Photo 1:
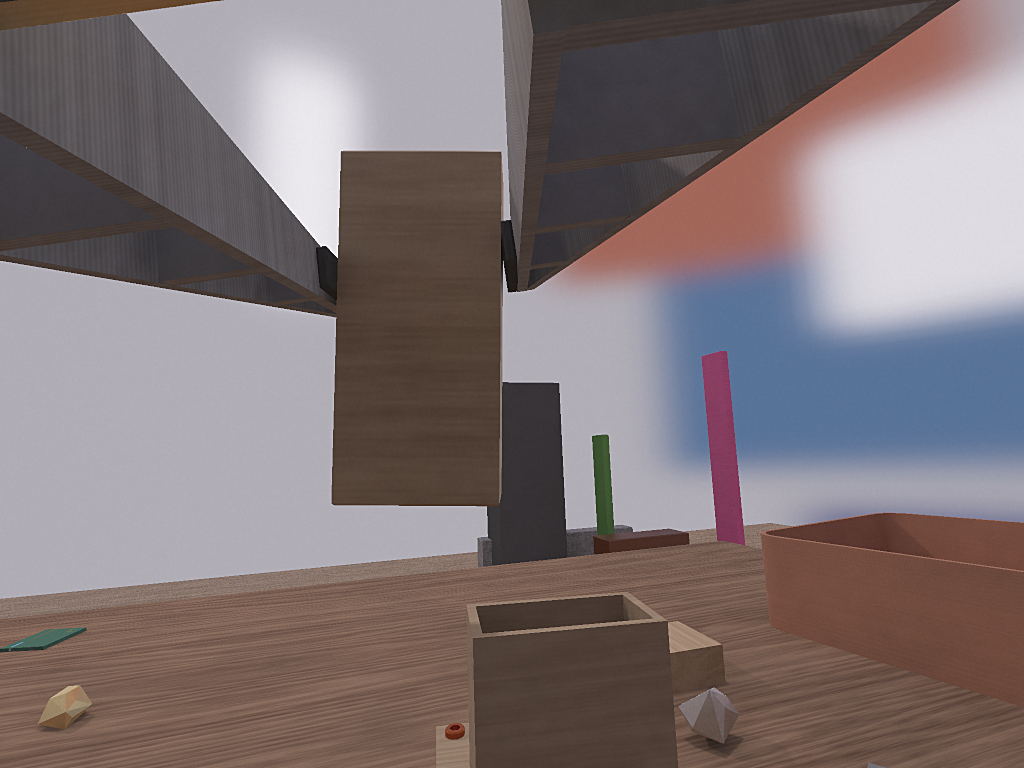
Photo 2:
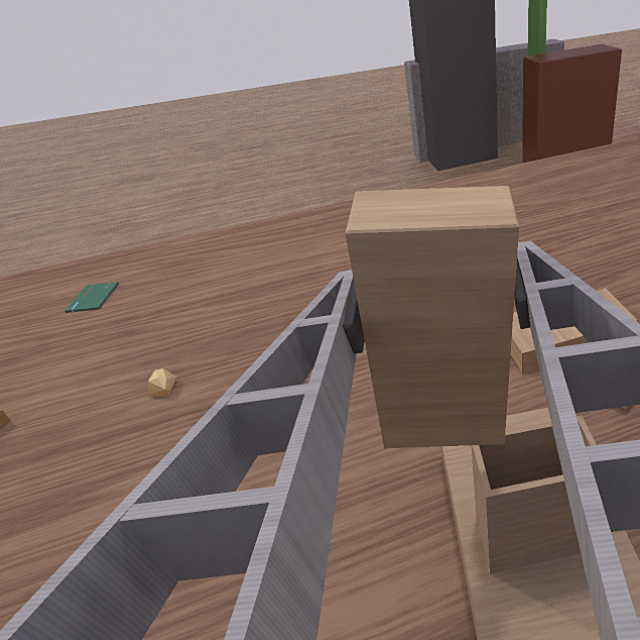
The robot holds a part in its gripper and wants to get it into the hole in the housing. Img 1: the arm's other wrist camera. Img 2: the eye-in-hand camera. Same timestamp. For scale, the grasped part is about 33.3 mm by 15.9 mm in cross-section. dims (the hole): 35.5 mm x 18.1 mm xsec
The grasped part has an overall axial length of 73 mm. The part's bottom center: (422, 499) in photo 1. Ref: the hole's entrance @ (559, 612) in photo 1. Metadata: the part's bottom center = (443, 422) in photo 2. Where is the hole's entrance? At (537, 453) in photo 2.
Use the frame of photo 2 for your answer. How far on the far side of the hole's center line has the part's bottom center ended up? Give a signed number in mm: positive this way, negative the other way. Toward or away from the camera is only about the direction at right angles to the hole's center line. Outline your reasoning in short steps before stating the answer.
Photo 2: bottom at (443, 422), hole at (537, 453)
Photo 1: bottom at (422, 499), hole at (559, 612)
Let g be the gap along the axis, d the offset away from photo 2's camera, and s the offset to the right in photo 2
s ≈ -28.2 mm
In photo 2 it looks 5.5 mm out along the axis: 0.59 g + 0.8 d + 0.11 s = 5.5
In photo 1 it looks 22.2 mm out along the axis: 0.96 g + 0.29 d = 22.2
Solving: g = 25.6 mm, d = -8.1 mm
Answer: -8.1
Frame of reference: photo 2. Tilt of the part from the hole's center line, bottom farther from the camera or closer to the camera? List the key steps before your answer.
If it were straight, the part would be seen about 39° from end-on
It's seen about 35° from end-on
Its back end leans 39 - 35 = 4° closer to the camera, so its bottom points farther from the camera
Answer: farther
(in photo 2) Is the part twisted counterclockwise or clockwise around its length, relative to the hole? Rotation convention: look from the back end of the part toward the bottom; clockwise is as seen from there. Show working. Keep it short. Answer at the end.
Across its bottom, its midline runs from (387, 424) to (499, 420)
Matched to the hole, that would run from (387, 432) to (498, 413)
So it's rolled about 9° clockwise
Answer: clockwise
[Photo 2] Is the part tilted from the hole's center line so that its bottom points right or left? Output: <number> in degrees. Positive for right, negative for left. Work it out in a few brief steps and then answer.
Bottom at (443, 422)
50 mm back along its center line: (436, 291)
If it were straight, that would be at (428, 282)
The difference has a component of 9.6 px right
At about 4.26 px/mm, that's 9.6 / 4.26 = 2.3 mm
Its back end leans asin(2.3 / 50) = 3° that way, so its bottom points left
Answer: -3
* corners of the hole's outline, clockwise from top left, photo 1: (475, 606), (622, 594), (654, 618), (482, 633)
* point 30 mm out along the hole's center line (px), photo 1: (553, 473)
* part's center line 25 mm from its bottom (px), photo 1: (424, 382)
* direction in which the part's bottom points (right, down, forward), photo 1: [0.00, 1.00, -0.06]
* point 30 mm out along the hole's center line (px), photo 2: (539, 389)
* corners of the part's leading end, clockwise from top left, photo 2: (389, 402), (497, 398), (502, 443), (385, 448)
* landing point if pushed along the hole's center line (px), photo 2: (449, 476)
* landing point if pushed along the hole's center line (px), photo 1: (423, 626)
